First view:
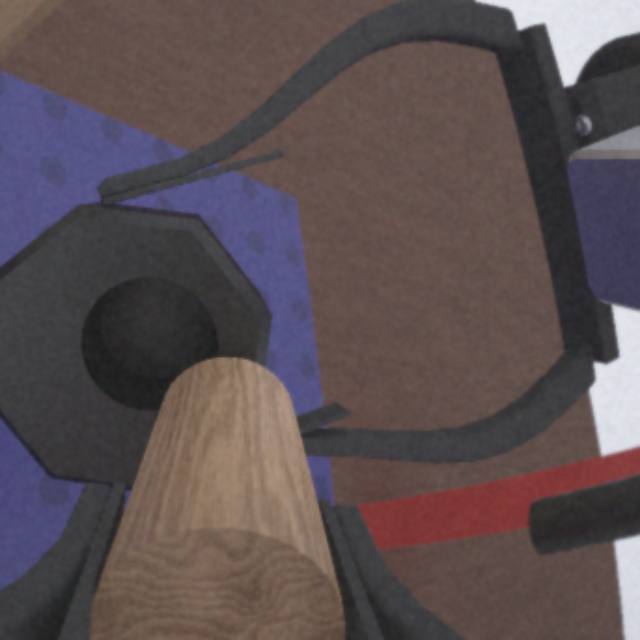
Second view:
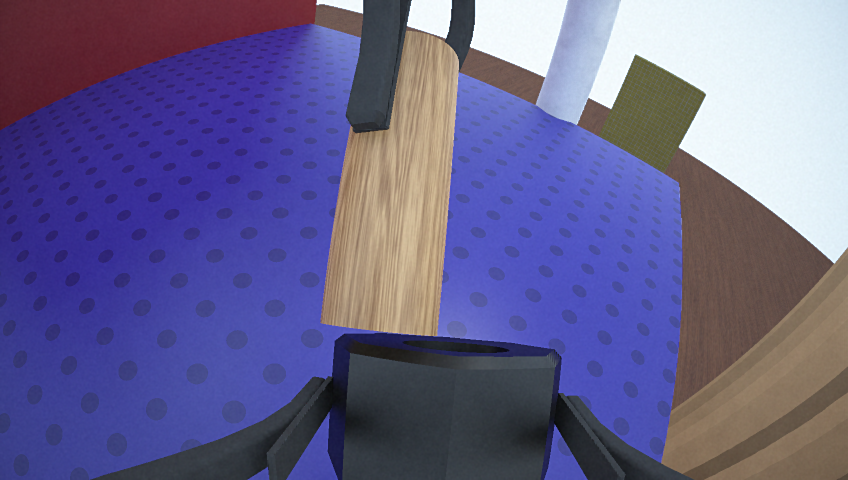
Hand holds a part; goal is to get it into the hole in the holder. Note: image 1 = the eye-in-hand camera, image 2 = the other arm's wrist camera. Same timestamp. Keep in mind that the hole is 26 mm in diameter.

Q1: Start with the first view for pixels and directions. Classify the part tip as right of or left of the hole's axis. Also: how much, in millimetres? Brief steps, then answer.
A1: Tip at [227, 422], hole at [149, 345]
Gap along the axis ≈ 3.0 mm
Pushed straight in, it lands at [226, 417]
Its miss has a component of 83.0 px right
Scale that way ≈ 5.28 px/mm
Offset = 83.0 / 5.28 = 15.7 mm
Final answer: Right, 15.7 mm
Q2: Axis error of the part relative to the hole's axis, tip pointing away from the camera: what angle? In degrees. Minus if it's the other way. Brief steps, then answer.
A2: If it were straight, the part would be seen about 18° from end-on
It's seen about 19° from end-on
Its back end leans 19 - 18 = 1° farther from the camera, so its tip points closer to the camera
Final answer: -1
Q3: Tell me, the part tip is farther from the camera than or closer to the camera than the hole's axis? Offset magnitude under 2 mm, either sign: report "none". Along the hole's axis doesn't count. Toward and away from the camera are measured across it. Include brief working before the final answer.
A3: The first view: tip at [227, 422], hole at [149, 345]
The second view: tip at [378, 329], hole at [455, 346]
Let g be the gap along the axis, d the offset away from the first view's camera, and s the offset to the right in the first view
s ≈ 15.7 mm
In the first view it looks 9.0 mm out along the axis: 0.23 g + 0.94 d - 0.25 s = 9.0
In the second view it looks 2.0 mm out along the axis: 1.0 g + 0.02 d - 0.08 s = 2.0
Solving: g = 3.0 mm, d = 13.0 mm
Final answer: Farther
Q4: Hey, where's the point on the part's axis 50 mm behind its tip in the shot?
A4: [221, 547]
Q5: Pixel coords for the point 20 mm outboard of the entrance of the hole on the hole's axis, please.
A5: [140, 371]
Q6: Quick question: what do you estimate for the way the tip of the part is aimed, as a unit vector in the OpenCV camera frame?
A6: [0.07, -0.01, 1.00]
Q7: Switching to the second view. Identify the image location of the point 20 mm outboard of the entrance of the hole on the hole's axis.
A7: [462, 264]
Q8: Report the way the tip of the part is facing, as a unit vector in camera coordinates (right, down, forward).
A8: [-0.09, 0.97, -0.21]
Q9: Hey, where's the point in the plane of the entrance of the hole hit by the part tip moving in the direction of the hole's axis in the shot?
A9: [377, 343]
